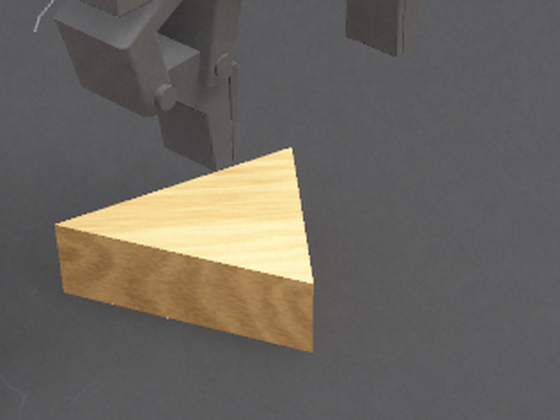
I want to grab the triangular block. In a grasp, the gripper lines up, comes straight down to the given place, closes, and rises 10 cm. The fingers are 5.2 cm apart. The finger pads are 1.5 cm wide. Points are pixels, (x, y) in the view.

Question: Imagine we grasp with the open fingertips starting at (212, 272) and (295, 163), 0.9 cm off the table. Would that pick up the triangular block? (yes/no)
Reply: no
